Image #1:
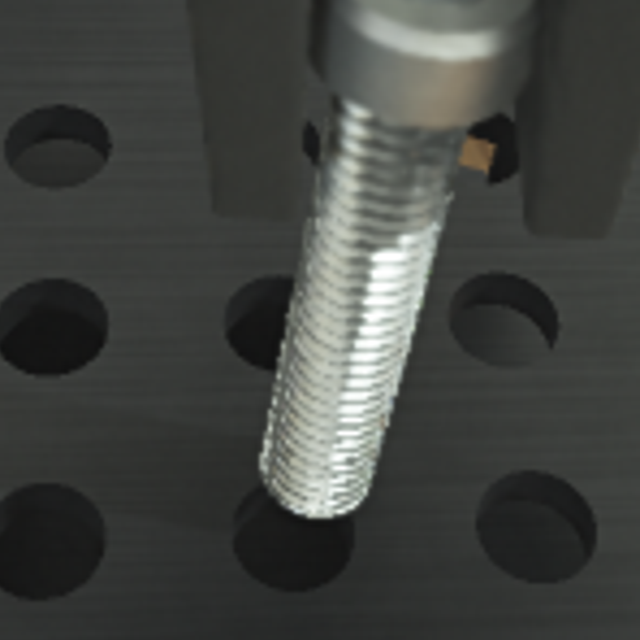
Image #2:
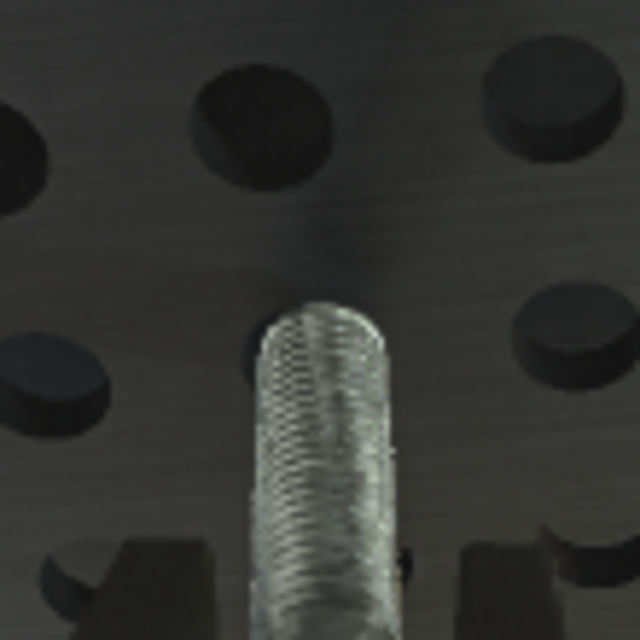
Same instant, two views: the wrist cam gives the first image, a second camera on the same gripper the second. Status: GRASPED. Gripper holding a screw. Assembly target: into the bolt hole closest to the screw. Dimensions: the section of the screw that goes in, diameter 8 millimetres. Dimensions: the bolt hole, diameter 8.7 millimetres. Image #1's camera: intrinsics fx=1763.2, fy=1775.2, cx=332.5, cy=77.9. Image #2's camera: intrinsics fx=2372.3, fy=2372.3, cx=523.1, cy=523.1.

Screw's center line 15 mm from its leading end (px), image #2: (324, 493)
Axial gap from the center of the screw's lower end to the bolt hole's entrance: 3.4 mm
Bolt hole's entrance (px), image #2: (309, 362)

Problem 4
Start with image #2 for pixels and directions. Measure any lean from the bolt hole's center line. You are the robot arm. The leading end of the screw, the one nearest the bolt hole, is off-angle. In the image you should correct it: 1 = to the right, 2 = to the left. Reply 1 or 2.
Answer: 1

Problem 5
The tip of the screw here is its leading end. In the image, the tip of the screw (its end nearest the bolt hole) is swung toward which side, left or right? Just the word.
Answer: left
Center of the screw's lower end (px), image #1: (315, 471)
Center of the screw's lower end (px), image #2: (323, 355)

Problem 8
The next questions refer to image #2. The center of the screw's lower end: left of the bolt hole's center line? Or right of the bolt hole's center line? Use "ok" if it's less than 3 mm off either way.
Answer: ok
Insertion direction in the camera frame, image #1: [-0.08, 0.66, 0.75]
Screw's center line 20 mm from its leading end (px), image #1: (358, 288)
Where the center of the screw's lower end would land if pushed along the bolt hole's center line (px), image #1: (312, 494)

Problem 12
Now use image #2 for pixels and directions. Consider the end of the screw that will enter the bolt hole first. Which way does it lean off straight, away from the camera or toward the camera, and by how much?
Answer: Away from the camera, 5°

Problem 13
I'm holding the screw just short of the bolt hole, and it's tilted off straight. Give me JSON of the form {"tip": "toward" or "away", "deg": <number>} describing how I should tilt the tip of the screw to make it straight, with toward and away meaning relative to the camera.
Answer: {"tip": "toward", "deg": 5}
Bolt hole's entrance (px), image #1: (293, 533)
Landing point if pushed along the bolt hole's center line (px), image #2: (325, 323)

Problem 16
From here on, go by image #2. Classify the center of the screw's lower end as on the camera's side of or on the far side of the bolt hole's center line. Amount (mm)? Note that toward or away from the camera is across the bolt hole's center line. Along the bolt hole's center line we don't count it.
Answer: 3.2 mm to the camera's side

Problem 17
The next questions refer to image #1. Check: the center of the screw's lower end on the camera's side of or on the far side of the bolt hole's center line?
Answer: Far side

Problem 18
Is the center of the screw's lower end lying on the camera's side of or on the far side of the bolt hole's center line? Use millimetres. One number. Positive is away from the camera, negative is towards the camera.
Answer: 3.1
